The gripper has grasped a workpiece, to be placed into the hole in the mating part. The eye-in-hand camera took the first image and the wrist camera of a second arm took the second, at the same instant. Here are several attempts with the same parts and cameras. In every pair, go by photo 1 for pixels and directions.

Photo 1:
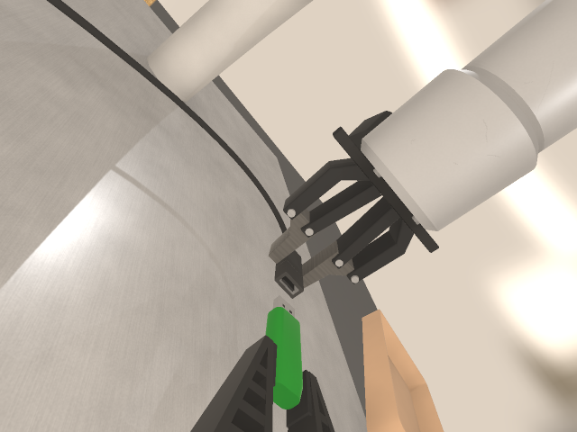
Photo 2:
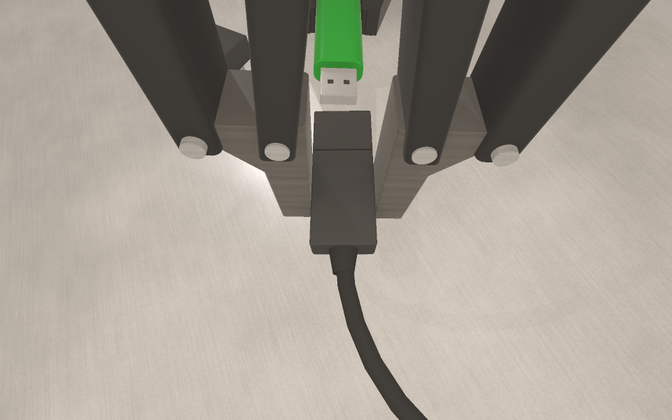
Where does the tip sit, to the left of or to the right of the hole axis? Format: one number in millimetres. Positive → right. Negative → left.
-2.6

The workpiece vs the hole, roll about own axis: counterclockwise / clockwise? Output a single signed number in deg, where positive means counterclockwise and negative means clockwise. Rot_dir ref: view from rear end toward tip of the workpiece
3

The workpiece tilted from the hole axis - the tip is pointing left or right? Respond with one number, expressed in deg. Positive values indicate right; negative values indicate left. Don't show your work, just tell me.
0

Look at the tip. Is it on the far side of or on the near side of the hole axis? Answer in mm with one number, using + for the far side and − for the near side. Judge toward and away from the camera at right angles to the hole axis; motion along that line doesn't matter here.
3.8
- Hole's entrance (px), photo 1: (289, 285)
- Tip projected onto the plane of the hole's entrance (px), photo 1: (284, 291)
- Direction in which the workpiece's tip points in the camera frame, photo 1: [0.00, -0.34, 0.94]

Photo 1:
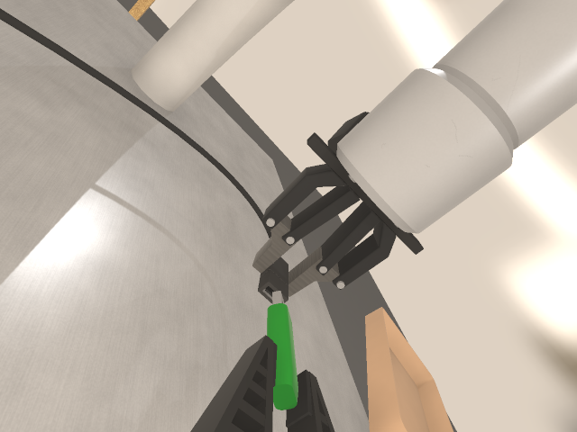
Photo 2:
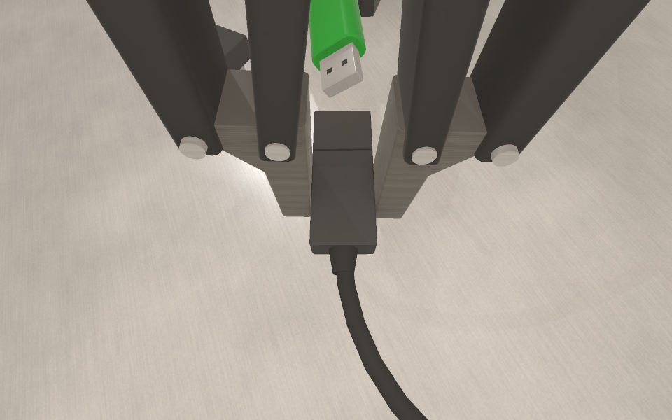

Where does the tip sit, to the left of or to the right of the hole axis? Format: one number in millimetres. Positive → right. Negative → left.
3.3

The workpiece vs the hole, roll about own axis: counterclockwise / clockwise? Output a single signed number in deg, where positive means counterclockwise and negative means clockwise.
-31

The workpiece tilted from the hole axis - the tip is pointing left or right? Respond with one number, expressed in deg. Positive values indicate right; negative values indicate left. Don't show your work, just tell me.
-4

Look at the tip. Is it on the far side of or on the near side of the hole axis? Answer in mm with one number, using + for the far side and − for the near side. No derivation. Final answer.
-3.7
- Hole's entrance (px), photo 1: (273, 295)
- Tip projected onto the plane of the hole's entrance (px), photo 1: (279, 290)
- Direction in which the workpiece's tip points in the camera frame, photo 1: [-0.06, -0.40, 0.91]

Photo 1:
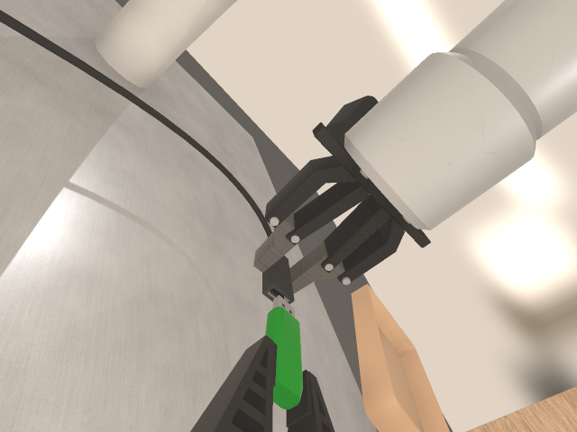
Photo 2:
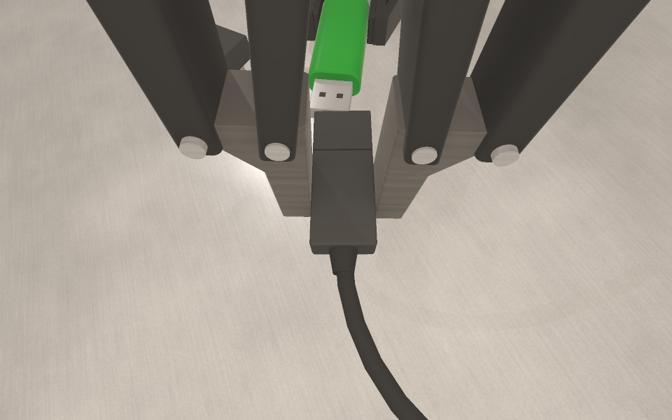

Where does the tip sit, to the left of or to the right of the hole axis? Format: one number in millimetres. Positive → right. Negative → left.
2.5

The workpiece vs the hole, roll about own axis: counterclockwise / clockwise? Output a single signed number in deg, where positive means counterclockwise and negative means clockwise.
0

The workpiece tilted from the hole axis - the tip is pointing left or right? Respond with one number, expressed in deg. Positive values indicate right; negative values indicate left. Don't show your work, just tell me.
4

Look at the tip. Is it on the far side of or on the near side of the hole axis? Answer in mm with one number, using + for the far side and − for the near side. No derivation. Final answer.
3.2
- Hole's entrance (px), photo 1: (278, 296)
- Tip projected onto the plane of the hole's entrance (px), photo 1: (283, 301)
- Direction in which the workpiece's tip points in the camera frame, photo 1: [0.00, -0.34, 0.94]

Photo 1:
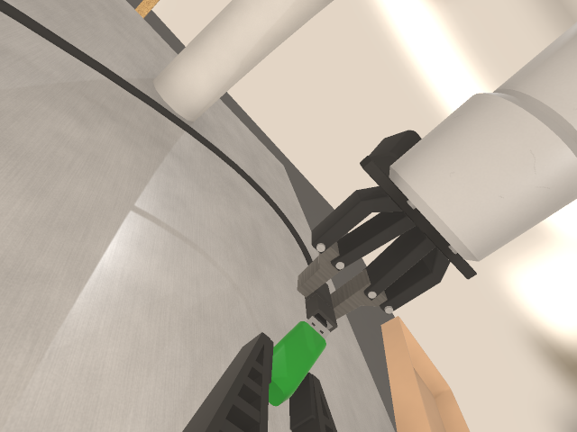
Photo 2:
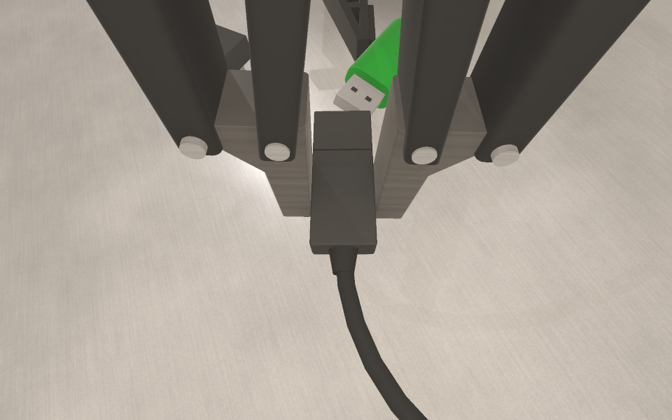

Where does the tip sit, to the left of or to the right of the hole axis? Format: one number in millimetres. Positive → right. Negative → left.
-2.0

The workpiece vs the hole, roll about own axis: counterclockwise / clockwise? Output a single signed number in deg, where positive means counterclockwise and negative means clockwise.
17

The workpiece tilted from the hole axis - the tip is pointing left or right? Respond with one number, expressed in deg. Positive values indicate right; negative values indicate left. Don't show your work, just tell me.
24

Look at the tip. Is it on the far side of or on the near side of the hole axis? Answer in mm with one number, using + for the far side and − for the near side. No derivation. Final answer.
-1.7
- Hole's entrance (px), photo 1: (322, 322)
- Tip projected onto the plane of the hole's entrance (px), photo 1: (318, 320)
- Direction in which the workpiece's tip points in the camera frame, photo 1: [0.45, -0.08, 0.89]
